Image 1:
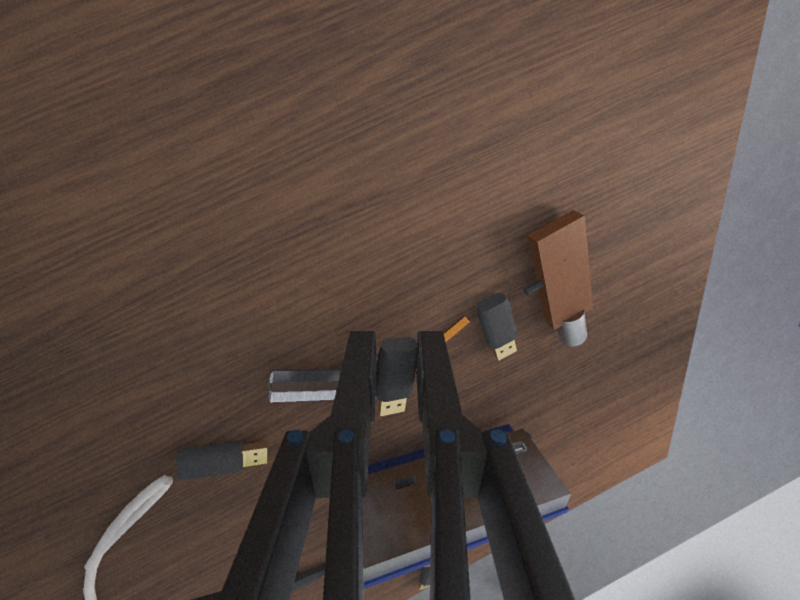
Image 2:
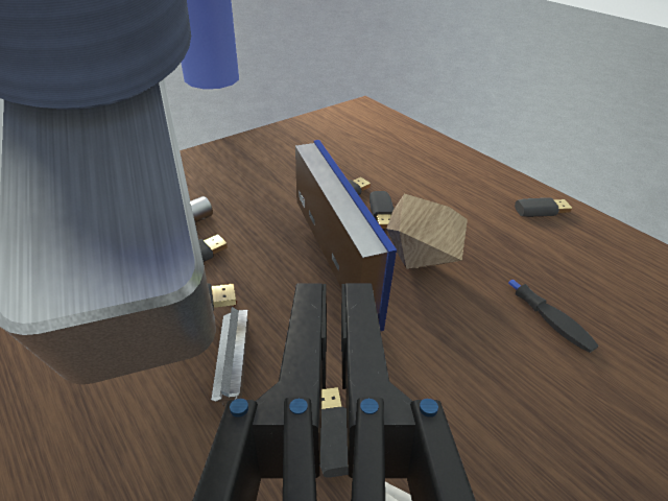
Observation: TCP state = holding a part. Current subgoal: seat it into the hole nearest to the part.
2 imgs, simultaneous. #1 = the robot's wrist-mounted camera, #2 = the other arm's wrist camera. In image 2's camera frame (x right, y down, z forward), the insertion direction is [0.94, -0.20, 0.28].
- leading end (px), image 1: (391, 410)
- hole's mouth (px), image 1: (405, 482)
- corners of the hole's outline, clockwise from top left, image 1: (393, 482), (414, 475), (417, 483), (396, 489)
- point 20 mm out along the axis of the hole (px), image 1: (406, 460)
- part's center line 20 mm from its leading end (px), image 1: (395, 380)
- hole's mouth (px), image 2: (335, 262)
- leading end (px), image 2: (234, 294)
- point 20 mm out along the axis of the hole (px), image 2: (303, 269)
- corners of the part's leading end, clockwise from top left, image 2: (233, 283), (235, 299), (236, 304), (234, 289)
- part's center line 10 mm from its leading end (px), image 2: (216, 296)
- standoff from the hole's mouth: 61 mm
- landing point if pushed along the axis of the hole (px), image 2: (339, 270)
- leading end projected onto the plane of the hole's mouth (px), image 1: (392, 486)

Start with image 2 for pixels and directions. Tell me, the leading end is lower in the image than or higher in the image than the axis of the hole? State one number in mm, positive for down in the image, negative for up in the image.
6

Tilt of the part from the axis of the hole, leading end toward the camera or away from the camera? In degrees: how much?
toward, 1.0°

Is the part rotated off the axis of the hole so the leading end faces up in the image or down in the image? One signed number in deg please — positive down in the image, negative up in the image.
5.4

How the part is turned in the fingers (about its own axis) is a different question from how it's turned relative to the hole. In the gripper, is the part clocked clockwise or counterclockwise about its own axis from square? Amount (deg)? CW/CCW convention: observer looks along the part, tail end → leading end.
counterclockwise, 18.3°

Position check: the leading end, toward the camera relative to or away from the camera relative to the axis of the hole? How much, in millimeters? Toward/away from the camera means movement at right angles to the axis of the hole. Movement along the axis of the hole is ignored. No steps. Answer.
toward, 5 mm

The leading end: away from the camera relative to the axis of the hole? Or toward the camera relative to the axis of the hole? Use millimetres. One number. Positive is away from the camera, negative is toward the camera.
-5
